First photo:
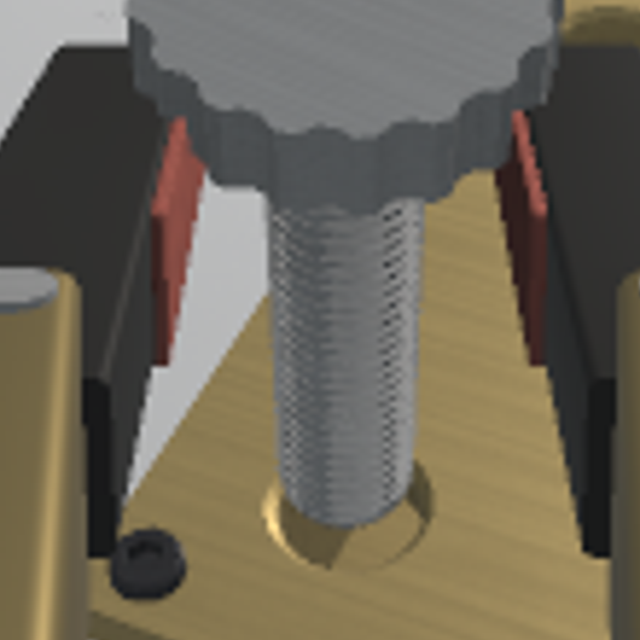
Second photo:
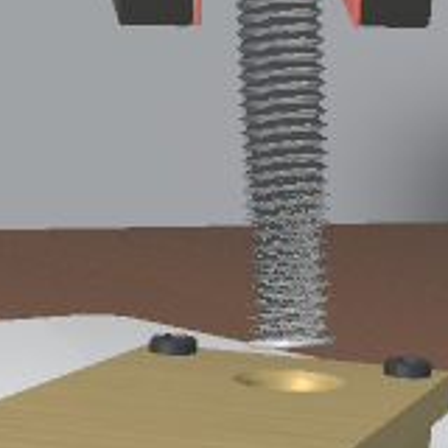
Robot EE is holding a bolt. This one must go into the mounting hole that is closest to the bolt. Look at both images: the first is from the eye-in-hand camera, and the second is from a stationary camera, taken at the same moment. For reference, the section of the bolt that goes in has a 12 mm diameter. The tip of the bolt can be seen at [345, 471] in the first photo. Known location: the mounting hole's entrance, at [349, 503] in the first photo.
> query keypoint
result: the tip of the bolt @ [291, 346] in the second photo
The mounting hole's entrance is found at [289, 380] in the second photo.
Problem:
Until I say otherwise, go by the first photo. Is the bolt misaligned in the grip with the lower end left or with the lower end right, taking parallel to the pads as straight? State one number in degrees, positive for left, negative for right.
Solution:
0
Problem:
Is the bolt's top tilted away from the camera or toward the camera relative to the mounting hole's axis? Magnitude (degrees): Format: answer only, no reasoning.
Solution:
9 deg toward
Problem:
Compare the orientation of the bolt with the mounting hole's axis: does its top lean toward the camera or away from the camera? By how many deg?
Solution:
9 deg toward
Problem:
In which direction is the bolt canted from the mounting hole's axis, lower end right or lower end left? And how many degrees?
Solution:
3 deg left
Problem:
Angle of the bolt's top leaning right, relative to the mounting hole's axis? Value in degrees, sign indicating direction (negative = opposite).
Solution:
3
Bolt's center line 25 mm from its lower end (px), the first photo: [345, 312]
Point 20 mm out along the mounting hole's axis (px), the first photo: [332, 356]
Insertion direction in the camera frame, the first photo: [0.07, 0.74, 0.67]
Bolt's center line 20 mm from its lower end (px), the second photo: [286, 198]
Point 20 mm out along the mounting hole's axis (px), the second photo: [297, 233]
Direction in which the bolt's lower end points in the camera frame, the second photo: [0.04, 1.00, 0.00]
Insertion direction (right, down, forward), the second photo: [-0.07, 0.99, 0.12]
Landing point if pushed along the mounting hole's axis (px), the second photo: [289, 380]
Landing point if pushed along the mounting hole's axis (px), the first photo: [349, 504]
